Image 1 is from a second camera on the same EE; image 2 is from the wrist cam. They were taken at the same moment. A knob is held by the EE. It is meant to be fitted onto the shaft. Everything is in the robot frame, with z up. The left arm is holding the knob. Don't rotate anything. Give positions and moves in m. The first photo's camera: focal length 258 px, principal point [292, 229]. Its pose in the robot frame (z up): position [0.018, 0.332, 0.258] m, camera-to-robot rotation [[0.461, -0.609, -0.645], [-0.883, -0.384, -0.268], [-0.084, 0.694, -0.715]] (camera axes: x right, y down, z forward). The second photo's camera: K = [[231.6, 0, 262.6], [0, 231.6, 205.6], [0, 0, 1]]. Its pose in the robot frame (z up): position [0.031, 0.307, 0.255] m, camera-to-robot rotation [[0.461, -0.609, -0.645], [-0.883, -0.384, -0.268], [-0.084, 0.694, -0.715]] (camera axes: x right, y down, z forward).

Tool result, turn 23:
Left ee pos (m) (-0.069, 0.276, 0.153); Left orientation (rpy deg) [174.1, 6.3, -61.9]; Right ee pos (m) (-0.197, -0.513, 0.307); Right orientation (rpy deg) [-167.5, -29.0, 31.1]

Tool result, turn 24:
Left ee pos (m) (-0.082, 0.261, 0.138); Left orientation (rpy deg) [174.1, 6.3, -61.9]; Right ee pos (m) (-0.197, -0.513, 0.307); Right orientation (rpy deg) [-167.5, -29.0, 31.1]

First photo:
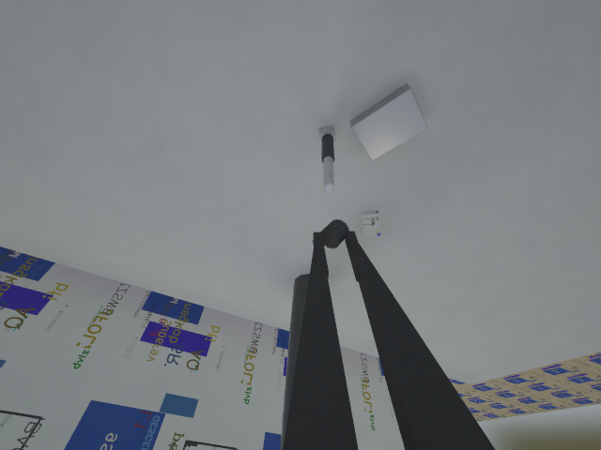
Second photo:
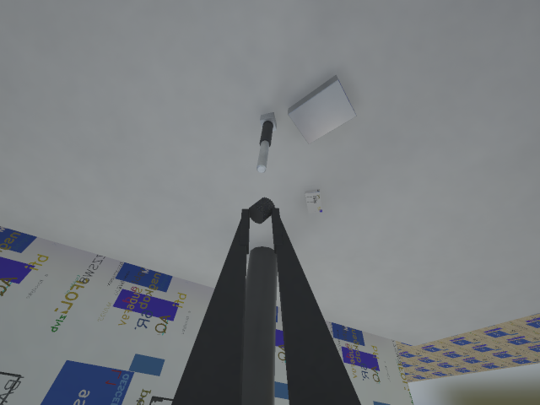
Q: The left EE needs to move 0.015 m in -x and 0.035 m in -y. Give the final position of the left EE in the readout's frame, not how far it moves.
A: (-0.097, 0.226, 0.138)
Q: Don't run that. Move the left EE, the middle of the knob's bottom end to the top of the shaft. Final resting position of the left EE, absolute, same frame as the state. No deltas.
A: (-0.077, 0.272, 0.106)
